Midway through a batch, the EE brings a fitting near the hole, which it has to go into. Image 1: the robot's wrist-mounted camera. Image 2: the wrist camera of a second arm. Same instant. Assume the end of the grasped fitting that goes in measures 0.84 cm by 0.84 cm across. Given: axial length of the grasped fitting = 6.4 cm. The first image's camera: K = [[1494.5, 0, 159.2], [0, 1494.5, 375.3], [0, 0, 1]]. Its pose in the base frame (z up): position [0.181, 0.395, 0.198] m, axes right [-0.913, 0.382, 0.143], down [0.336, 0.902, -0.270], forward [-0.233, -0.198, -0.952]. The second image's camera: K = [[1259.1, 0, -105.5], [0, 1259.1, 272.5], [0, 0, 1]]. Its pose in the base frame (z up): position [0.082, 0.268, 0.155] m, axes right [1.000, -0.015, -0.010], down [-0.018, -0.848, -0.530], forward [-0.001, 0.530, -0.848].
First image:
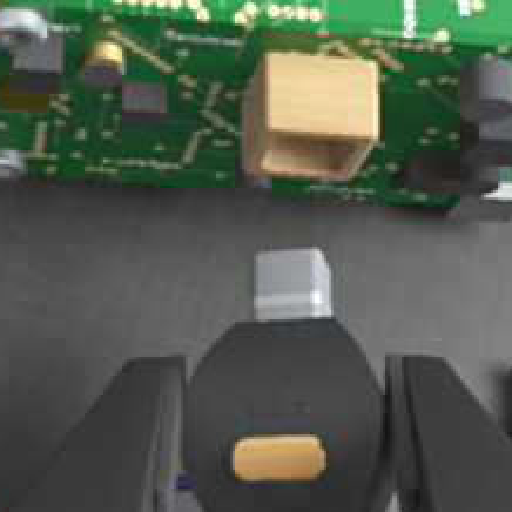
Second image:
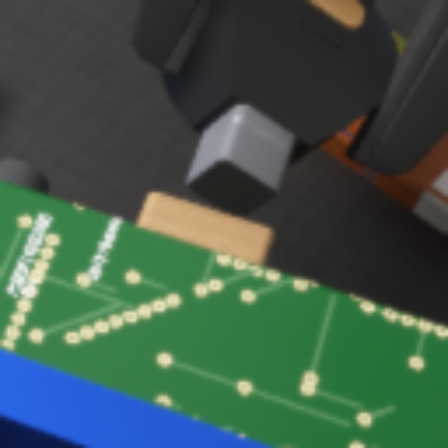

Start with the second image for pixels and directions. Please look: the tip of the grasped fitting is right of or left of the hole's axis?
Right
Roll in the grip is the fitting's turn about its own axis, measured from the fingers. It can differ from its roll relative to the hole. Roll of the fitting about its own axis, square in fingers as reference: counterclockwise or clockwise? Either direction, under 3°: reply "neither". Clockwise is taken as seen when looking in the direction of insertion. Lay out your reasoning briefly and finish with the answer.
Across its tip, its midline runs from [202, 171] to [258, 207]
Square in the fingers, that would run from [199, 174] to [262, 204]
So it's rolled about 11° counterclockwise
=> Counterclockwise
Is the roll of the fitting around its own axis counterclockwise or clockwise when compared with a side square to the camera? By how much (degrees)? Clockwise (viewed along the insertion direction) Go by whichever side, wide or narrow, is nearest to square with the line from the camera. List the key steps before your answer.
Across its tip, its midline runs from [202, 171] to [258, 207]
Square to the camera, that would run from [197, 179] to [265, 200]
So it's rolled about 24° counterclockwise
=> Counterclockwise, 24°
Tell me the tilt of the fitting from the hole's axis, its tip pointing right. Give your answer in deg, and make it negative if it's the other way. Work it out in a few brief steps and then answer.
Tip at [231, 189]
30 mm back along its center line: [292, 13]
If it were straight, that would be at [292, 13]
The difference has a component of 0.0 px right
At about 8.05 px/mm, that's 0.0 / 8.05 = 0.0 mm
Its back end leans asin(0.0 / 30) = 0° that way
=> 0
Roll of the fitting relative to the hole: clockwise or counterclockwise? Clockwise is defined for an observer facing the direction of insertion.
Counterclockwise
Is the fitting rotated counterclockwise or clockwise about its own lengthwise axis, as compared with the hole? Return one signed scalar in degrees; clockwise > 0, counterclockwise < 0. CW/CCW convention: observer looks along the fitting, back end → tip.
-24
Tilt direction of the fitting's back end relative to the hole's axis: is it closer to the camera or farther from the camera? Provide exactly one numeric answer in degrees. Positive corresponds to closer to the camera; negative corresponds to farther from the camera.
0
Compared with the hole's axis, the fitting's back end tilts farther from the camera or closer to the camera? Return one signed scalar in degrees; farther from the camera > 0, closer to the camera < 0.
0
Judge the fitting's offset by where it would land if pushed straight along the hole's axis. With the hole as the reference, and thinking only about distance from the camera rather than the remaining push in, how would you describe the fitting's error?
Further from the camera than the target
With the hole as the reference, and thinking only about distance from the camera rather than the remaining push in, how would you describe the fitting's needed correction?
Closer to the camera
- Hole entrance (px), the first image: [308, 155]
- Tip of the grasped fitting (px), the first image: [290, 262]
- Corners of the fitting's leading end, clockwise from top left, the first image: [250, 253], [318, 247], [329, 271], [264, 276]
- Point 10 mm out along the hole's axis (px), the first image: [309, 235]
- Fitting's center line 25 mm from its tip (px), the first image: [291, 468]
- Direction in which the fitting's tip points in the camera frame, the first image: [0.02, -0.96, 0.28]
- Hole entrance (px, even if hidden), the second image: [200, 243]
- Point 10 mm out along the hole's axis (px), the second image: [225, 175]
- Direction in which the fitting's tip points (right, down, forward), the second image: [-0.39, 0.78, -0.49]
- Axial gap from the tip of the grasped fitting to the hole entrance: 11.8 mm
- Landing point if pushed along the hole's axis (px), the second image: [203, 269]
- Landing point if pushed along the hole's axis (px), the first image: [290, 170]
